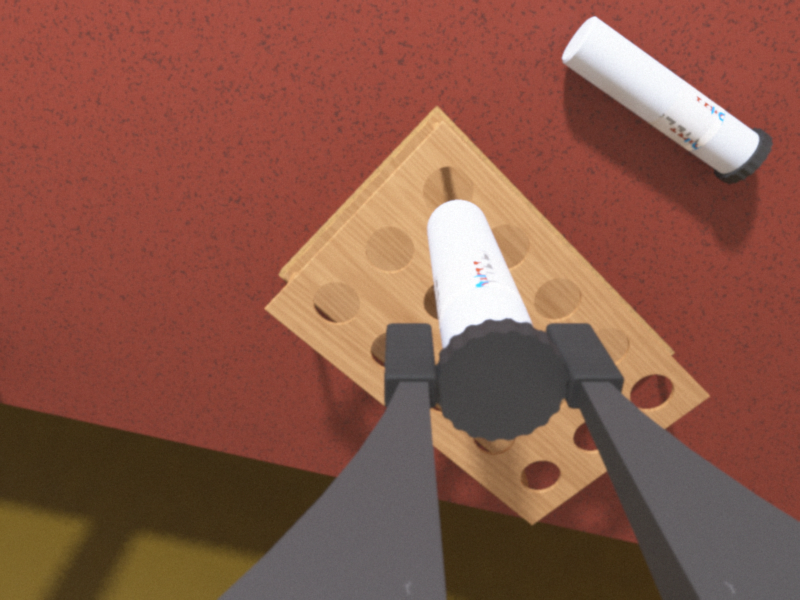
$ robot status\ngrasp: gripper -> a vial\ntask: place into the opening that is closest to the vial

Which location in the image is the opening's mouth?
[448, 192]
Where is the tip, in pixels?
[456, 228]
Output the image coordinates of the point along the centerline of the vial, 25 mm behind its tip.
[463, 253]
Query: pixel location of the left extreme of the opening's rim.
[422, 192]
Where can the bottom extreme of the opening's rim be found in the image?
[447, 217]
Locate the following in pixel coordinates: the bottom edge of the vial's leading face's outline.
[455, 254]
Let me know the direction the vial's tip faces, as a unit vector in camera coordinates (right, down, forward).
[0.00, -0.44, 0.90]
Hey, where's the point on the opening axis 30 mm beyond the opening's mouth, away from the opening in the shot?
[453, 208]
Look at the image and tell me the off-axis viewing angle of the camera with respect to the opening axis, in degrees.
13.1°
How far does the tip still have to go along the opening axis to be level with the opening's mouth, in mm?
Can't tell exactly from nearly end-on: about 34 to 61 mm. A side view would settle it.
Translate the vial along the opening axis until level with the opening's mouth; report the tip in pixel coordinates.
[447, 198]
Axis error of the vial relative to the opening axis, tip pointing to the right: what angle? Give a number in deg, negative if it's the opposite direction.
-0.3
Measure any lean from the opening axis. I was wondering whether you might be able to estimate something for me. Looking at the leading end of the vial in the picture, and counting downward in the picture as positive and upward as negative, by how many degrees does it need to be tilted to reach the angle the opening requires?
+2.8°
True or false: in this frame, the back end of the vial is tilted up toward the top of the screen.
False
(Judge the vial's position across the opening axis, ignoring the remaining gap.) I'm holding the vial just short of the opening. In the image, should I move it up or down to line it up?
up
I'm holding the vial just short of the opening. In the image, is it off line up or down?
down
